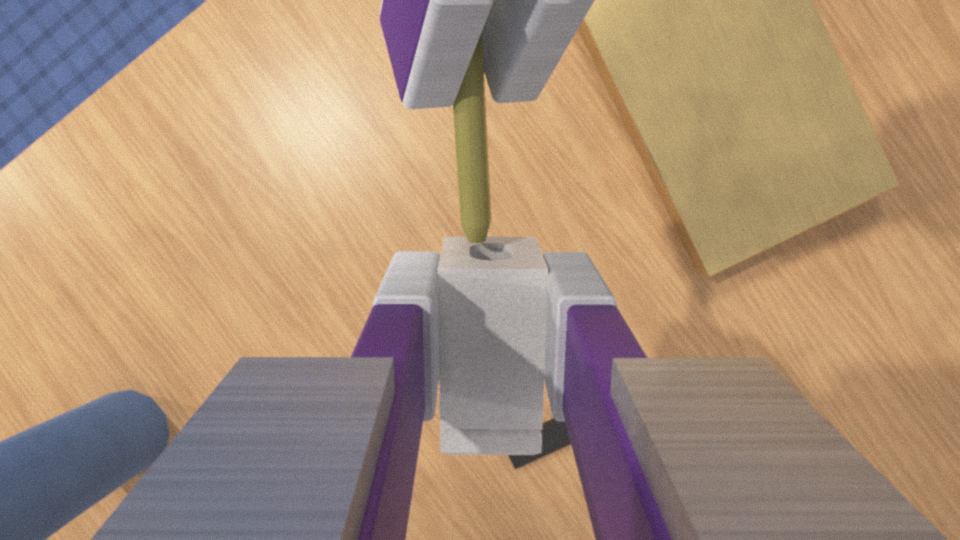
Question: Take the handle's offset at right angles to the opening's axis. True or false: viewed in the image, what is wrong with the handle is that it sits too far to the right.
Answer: False
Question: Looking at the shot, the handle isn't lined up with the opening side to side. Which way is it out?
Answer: Left
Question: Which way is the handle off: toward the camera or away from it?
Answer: Away from the camera, 2.2 mm.
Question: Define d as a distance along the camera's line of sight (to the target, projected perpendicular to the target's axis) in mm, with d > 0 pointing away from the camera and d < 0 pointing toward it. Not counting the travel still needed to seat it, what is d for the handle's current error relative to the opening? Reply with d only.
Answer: 2.2
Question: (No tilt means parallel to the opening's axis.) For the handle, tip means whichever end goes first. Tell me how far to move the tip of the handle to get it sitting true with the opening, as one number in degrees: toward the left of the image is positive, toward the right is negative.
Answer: 3.5°
